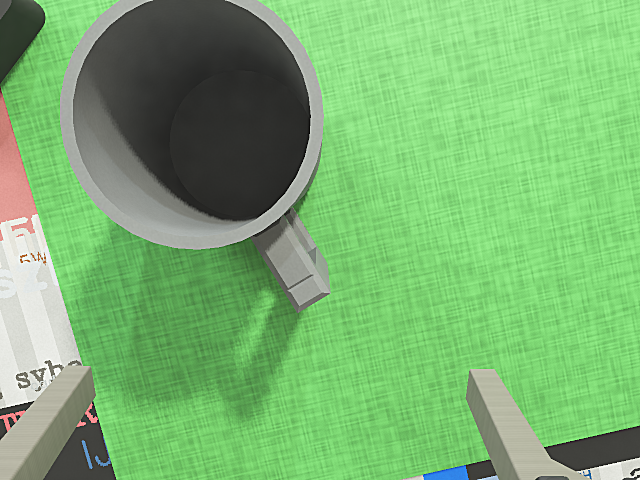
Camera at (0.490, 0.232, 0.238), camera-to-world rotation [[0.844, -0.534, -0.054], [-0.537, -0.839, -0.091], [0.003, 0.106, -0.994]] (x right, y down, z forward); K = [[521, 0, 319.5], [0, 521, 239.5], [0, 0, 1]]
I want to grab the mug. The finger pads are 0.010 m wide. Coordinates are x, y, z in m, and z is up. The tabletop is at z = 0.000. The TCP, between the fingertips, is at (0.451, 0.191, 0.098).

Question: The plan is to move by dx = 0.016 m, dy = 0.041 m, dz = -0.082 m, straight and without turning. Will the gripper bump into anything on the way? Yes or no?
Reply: No
